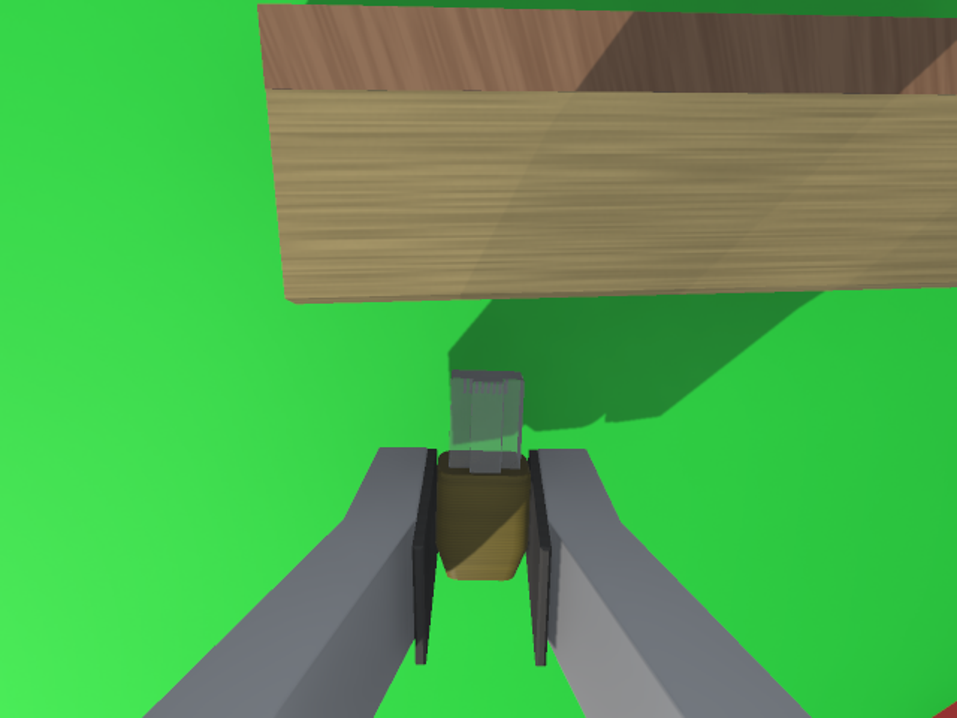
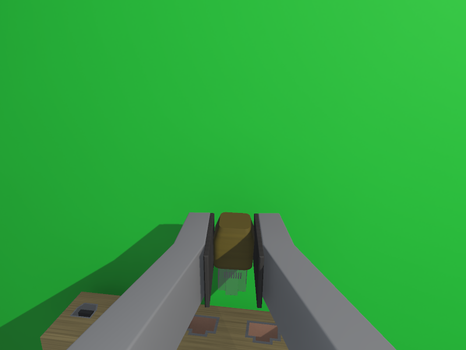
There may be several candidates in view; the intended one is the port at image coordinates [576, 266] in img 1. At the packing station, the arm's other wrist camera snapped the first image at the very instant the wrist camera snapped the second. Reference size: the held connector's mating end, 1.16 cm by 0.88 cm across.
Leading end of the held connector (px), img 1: x=487, y=374
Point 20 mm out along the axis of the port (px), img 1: x=569, y=386
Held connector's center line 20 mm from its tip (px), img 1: x=482, y=490
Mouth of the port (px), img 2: x=201, y=323
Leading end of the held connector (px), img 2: x=232, y=285
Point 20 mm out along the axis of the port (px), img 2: x=200, y=284
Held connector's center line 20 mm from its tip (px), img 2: x=233, y=248
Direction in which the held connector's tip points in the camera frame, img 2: [-0.03, 0.88, 0.48]
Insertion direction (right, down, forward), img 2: [-0.01, 0.95, 0.30]
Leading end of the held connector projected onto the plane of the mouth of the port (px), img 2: x=231, y=321
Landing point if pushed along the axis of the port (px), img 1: x=489, y=262
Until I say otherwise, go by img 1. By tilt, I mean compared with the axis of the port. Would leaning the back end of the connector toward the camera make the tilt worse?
Yes
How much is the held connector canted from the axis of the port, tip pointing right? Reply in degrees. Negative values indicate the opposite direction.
1
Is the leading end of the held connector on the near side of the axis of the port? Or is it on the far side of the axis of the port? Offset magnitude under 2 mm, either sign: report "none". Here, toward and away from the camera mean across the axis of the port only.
none
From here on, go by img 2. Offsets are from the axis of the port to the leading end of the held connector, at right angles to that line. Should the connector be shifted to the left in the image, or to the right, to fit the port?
It should be shifted to the left.
